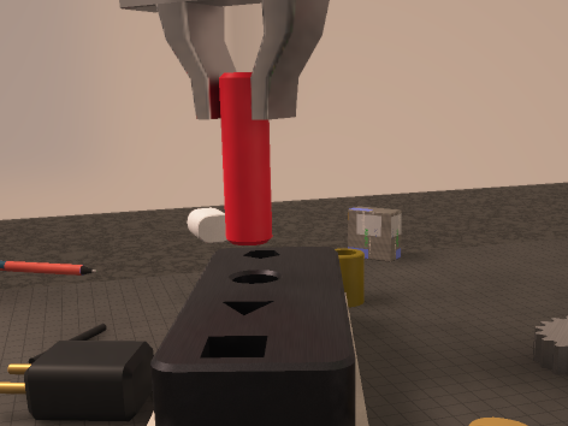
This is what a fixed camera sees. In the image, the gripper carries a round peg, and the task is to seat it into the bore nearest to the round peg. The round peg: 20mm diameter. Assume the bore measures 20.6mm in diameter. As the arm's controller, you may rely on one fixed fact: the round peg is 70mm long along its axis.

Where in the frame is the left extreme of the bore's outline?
(232, 277)
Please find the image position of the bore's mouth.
(255, 276)
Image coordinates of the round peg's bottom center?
(249, 241)
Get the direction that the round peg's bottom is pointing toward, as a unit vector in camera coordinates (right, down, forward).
[0.02, 0.96, 0.27]
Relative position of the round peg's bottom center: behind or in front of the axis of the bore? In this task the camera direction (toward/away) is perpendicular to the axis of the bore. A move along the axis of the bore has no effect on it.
In front
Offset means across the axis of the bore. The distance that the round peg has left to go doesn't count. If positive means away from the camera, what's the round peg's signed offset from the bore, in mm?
-3.2 mm
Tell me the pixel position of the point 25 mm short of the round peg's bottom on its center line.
(247, 183)
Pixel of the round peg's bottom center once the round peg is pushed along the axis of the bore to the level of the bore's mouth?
(250, 278)
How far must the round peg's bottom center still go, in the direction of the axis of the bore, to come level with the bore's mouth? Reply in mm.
16.4 mm
